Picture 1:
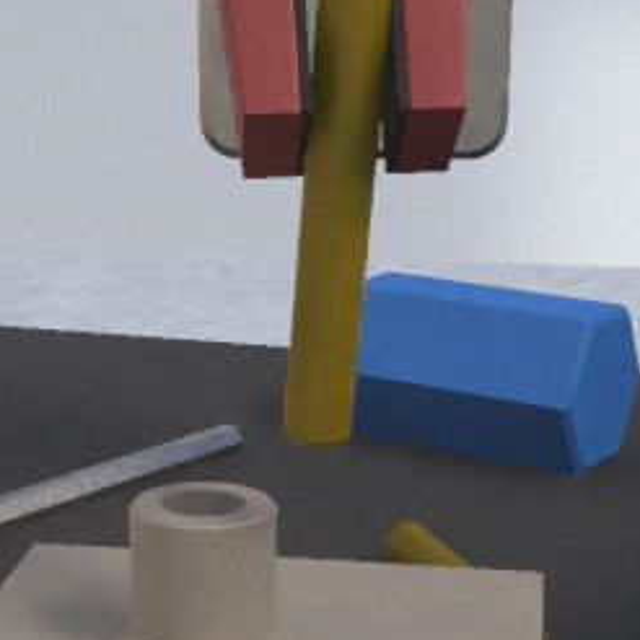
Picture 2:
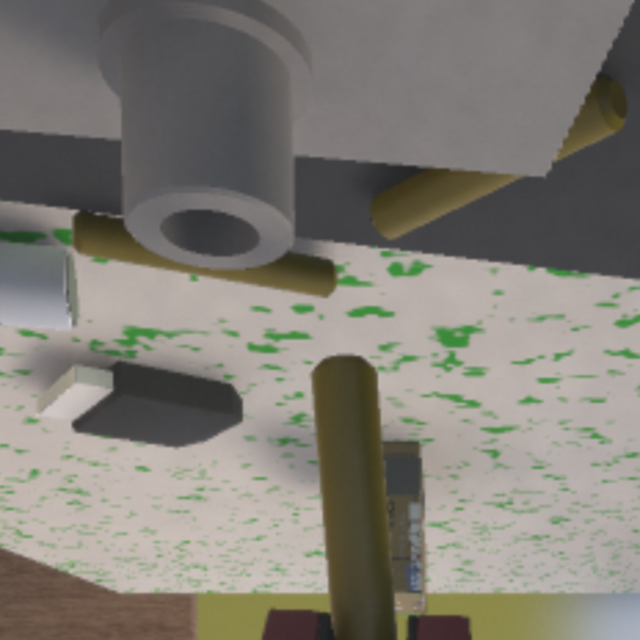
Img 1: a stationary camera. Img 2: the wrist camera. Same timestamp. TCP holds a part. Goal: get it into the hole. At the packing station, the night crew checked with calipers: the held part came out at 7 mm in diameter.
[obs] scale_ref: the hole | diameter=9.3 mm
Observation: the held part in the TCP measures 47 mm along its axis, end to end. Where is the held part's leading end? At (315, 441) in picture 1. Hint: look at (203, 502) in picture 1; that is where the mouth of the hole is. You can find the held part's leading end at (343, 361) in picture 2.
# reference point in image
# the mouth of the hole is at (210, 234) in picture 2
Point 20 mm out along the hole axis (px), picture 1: (203, 322)
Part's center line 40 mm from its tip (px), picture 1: (350, 47)
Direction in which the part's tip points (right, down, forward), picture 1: [-0.09, 0.92, 0.39]
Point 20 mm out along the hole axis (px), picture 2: (214, 442)
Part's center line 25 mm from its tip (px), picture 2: (362, 598)
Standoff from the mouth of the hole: 9.4 mm
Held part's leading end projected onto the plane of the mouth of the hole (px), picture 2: (341, 271)
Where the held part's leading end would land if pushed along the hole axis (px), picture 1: (314, 527)
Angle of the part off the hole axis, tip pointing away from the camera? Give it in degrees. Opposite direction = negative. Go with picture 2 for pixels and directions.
-3
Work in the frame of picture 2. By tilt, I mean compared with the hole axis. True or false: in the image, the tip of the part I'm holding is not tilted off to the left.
False
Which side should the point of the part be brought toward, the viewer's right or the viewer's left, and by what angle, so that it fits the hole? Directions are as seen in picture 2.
The viewer's right, 4°
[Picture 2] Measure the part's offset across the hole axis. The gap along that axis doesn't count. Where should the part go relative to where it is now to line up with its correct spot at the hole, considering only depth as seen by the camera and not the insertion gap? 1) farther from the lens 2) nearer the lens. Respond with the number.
2
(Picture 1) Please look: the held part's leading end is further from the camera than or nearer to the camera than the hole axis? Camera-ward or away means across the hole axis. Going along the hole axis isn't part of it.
Nearer
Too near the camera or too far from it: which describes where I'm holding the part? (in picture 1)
Too near the camera.
